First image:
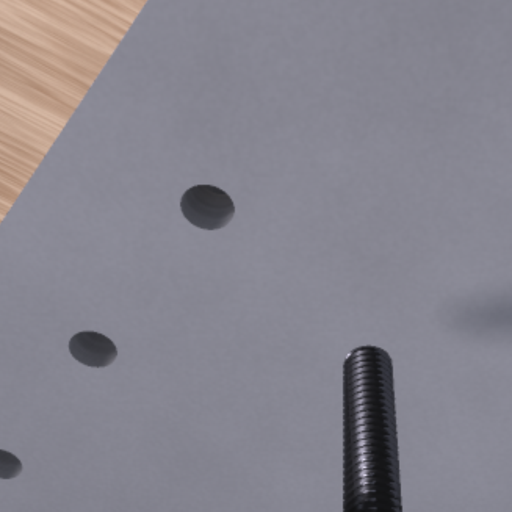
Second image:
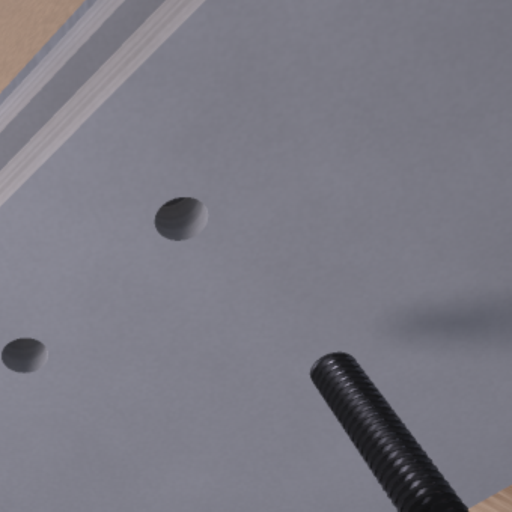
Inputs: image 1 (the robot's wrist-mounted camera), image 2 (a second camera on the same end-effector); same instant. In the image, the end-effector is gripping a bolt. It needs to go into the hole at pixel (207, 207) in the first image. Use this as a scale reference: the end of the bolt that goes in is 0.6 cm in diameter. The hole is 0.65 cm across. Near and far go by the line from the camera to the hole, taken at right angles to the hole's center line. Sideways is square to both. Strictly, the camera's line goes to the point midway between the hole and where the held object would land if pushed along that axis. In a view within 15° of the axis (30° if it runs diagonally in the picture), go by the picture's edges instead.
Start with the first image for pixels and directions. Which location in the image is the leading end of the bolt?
(367, 362)
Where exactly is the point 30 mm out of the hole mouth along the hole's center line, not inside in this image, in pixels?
(130, 398)
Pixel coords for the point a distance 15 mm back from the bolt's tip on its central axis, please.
(371, 464)
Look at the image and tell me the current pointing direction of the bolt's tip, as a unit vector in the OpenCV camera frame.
[-0.04, -0.47, 0.88]
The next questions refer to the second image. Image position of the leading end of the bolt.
(332, 368)
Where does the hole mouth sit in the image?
(181, 219)
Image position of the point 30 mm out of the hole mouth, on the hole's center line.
(263, 402)
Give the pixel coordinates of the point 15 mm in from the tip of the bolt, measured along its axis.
(401, 466)
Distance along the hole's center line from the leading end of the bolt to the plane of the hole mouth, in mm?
8 mm
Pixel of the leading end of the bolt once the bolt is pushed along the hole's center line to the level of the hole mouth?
(308, 327)
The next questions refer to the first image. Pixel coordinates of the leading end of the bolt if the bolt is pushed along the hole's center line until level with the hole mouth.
(371, 319)
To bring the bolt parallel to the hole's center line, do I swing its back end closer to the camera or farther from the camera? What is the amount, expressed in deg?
2° farther
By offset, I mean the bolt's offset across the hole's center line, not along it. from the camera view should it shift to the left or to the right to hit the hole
to the left
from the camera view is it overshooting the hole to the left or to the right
to the right
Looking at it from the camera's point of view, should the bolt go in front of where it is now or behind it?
front
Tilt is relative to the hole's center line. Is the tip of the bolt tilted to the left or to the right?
The tip is tilted to the left.
